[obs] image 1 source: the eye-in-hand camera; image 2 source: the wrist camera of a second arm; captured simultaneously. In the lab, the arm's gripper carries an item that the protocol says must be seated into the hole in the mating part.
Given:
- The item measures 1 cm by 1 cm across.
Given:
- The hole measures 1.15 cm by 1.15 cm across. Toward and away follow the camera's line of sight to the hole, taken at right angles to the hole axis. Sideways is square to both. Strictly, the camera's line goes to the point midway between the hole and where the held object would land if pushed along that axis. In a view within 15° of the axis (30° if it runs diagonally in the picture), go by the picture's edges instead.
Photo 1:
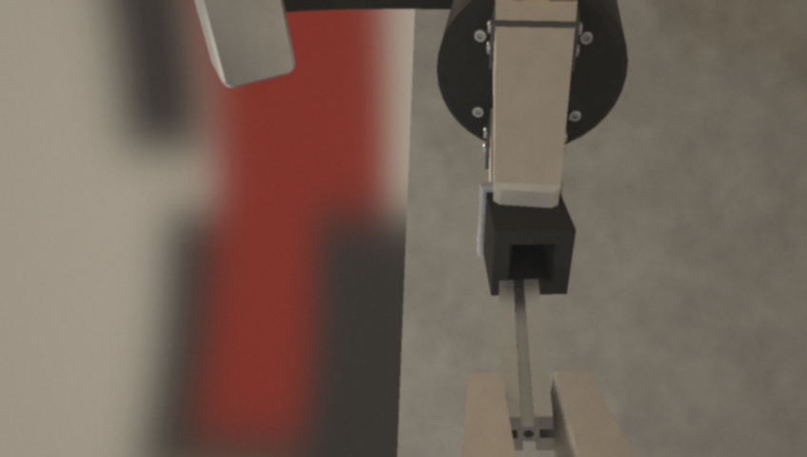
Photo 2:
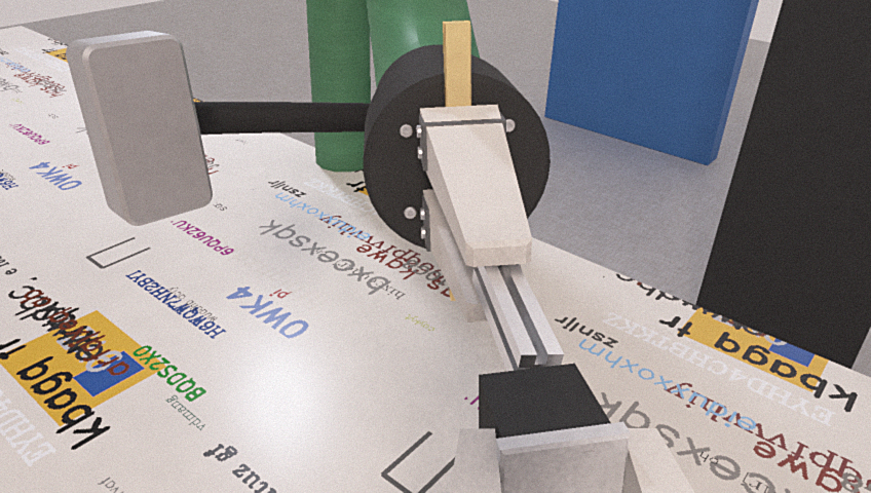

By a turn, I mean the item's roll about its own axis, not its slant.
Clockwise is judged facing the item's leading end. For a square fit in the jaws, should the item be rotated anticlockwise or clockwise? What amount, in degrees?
7.3 degrees anticlockwise
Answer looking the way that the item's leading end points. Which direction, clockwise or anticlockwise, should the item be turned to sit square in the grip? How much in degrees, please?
7.3 degrees clockwise
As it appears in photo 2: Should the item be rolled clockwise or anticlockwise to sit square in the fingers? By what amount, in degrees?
7.3 degrees anticlockwise
